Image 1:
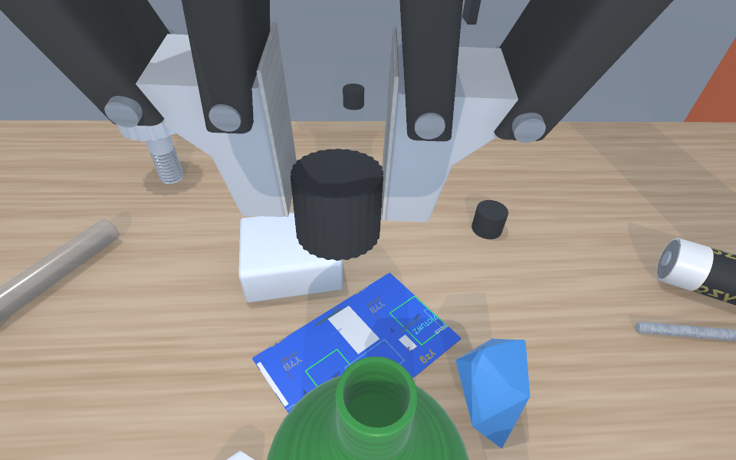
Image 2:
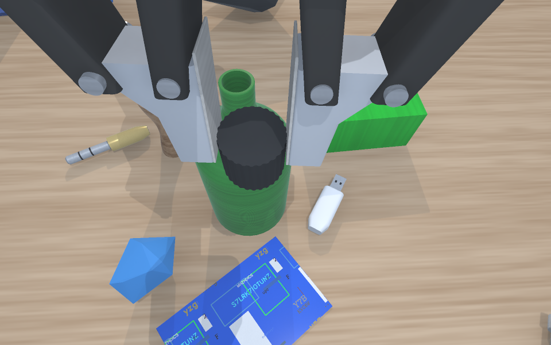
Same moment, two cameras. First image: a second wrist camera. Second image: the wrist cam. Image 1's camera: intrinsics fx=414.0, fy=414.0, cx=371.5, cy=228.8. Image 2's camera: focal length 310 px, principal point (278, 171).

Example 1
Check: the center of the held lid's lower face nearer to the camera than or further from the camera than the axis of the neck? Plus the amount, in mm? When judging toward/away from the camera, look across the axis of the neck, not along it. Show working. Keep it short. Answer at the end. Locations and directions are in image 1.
Image 1: leading end at (338, 231), neck at (376, 392)
Image 2: leading end at (254, 162), neck at (236, 81)
Let g be the gap along the axis, d the offset away from image 1's camera, and s the offset to the right in image 1
s ≈ -8.0 mm
In image 1 it looks 33.5 mm out along the axis: 0.42 g + 0.9 d + 0.11 s = 33.5
In image 2 it looks -25.1 mm out along the axis: 0.72 g - 0.69 d + 0.1 s = -25.1
Solving: g = 2.0 mm, d = 37.3 mm
Answer: 37.3 mm further
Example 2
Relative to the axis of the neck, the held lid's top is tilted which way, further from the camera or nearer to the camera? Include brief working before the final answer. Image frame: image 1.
If it were straight, the held lid would be seen about 46° from end-on
It's seen about 50° from end-on
Its top leans 50 - 46 = 4° further from the camera, so its leading end points nearer to the camera
Answer: further
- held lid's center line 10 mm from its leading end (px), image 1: (337, 196)
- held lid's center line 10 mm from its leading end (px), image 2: (252, 146)
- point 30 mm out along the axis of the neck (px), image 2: (228, 6)
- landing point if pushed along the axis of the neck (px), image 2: (254, 165)
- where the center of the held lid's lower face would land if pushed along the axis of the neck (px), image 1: (338, 237)
